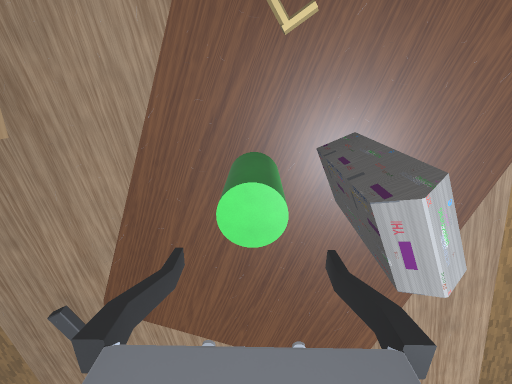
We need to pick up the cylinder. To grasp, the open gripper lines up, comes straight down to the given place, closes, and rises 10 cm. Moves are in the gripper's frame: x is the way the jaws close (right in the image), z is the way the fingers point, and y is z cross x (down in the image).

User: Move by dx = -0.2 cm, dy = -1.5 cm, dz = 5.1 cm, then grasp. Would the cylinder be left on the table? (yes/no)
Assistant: no
